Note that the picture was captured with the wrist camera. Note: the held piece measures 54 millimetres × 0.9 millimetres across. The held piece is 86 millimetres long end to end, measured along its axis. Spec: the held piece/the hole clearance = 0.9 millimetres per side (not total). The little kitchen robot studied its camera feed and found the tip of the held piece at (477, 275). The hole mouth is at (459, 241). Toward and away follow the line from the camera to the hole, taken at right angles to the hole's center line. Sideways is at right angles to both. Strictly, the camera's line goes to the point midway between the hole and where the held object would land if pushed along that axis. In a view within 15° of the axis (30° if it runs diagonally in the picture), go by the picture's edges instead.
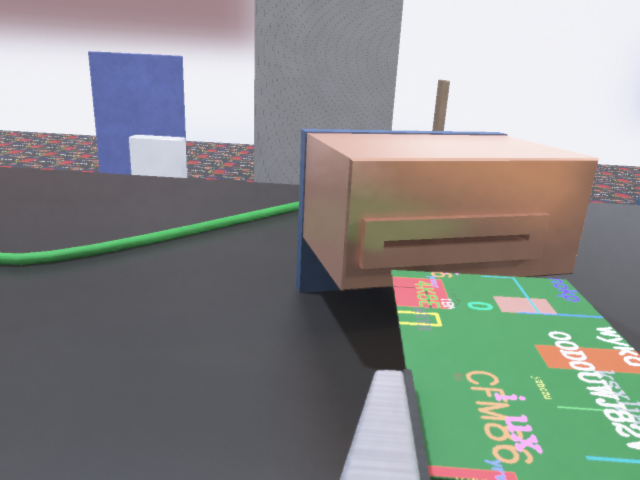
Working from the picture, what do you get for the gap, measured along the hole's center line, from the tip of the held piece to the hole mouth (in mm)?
17.3

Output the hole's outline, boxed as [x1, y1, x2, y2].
[383, 234, 529, 248]

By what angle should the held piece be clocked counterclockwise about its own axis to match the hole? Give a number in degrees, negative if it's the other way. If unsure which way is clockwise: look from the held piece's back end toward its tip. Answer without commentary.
-1.0

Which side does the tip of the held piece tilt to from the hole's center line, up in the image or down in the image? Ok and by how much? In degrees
10.2 degrees up

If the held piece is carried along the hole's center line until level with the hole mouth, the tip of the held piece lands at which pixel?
(450, 256)

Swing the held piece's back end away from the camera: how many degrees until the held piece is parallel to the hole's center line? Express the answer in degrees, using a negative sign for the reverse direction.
16.5

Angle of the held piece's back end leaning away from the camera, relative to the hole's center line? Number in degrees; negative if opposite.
-16.5

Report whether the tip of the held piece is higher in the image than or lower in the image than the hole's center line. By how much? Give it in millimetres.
5.9 mm lower

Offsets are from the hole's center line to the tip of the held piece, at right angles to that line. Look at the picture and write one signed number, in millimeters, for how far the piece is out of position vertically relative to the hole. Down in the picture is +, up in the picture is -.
+5.9 mm

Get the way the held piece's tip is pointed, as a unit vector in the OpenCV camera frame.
[0.08, -0.32, 0.94]

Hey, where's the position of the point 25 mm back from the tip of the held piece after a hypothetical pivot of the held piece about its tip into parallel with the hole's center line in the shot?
(527, 312)

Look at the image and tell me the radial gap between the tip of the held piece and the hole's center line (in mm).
6.0
